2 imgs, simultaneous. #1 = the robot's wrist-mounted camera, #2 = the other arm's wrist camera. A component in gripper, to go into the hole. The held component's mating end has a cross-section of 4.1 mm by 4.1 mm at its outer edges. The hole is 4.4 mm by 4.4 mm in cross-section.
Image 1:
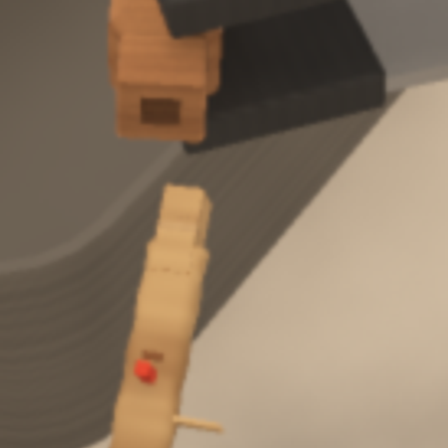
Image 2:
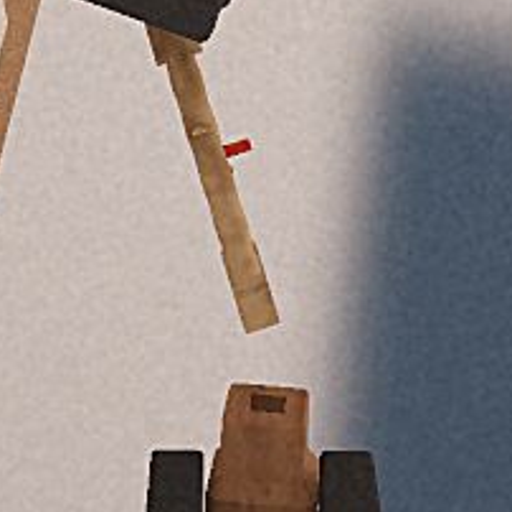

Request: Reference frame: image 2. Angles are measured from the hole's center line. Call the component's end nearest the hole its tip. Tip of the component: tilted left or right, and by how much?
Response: Right by 20°
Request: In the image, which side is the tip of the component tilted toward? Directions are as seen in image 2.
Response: Right
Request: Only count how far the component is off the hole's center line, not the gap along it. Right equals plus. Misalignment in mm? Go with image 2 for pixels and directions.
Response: -1.0 mm
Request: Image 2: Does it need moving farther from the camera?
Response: Yes.
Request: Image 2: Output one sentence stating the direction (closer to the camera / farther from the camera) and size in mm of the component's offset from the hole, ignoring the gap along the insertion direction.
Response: The component is 3.4 mm closer to the camera.
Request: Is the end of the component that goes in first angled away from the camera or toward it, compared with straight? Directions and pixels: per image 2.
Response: toward
